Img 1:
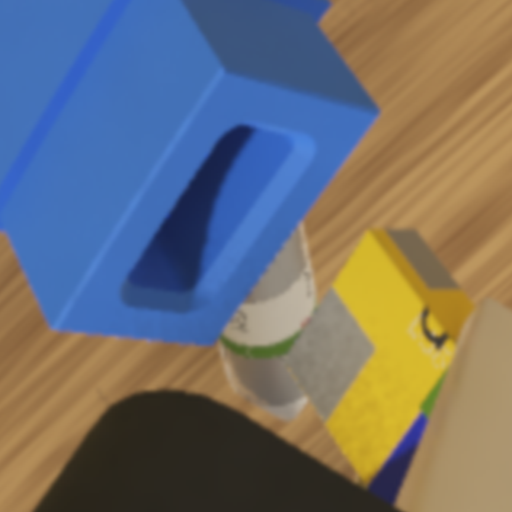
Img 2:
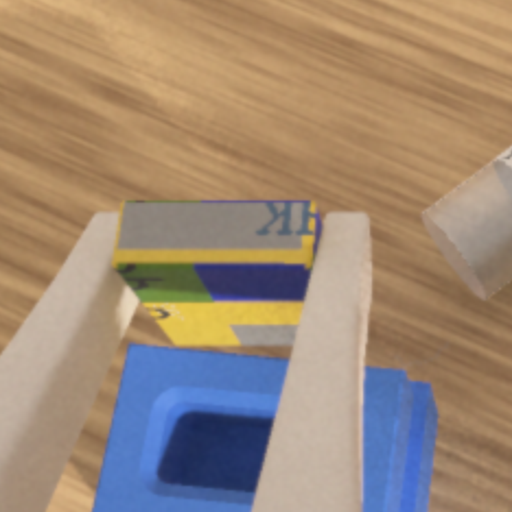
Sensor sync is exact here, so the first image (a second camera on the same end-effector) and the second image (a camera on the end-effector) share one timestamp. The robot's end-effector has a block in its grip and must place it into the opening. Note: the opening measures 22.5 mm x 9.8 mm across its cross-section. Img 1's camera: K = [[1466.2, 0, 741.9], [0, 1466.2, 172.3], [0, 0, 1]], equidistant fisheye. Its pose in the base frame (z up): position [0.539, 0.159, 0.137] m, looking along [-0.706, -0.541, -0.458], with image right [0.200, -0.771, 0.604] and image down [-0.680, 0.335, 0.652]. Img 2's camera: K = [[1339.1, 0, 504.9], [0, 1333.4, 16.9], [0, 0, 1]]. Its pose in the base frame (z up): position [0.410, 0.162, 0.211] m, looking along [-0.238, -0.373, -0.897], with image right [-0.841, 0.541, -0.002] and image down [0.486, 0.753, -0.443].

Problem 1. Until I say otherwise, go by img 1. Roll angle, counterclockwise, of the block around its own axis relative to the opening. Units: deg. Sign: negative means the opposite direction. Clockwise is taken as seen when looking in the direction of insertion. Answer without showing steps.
+6

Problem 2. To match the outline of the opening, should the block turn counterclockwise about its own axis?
no

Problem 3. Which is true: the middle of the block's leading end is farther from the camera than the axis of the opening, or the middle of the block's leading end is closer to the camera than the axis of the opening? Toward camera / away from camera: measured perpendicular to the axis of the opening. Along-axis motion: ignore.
farther

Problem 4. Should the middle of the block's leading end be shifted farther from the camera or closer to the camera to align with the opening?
closer

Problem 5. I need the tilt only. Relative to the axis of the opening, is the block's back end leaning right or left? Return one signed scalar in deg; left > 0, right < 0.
-1

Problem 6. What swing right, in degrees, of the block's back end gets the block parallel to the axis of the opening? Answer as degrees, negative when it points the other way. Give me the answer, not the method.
-1

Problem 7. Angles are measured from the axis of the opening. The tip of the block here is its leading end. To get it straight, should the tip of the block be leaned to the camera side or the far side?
Lean it 2° to the far side.

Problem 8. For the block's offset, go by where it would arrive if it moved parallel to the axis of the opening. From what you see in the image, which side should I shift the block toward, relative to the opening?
The left

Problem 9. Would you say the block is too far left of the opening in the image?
No
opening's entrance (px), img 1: [216, 222]
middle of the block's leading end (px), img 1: [347, 294]
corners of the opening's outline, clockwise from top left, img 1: [237, 131], [308, 148], [198, 304], [127, 295]
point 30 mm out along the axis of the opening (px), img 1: [353, 441]
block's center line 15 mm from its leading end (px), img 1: [421, 397]
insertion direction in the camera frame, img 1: [-0.60, -0.65, 0.46]
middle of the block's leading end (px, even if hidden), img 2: [260, 316]
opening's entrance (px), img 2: [249, 447]
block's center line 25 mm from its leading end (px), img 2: [222, 247]
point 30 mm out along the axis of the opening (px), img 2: [198, 402]
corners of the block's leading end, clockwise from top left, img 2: [183, 290], [341, 290], [337, 343], [177, 342]
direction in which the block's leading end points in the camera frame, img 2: [0.00, 0.48, 0.88]
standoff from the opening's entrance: 8.5 mm
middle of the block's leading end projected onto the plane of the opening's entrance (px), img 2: [271, 332]
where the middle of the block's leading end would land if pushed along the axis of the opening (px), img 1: [311, 240]

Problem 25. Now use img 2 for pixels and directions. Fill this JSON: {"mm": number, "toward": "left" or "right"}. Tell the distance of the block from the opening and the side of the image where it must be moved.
{"mm": 1.5, "toward": "left"}
